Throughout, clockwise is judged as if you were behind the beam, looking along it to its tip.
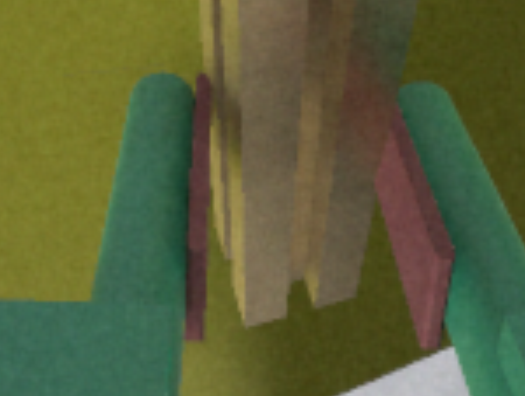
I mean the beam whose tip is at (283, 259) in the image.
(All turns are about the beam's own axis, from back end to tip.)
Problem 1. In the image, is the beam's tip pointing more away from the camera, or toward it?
Away

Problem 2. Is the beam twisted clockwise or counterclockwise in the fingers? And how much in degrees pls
Counterclockwise, 16°
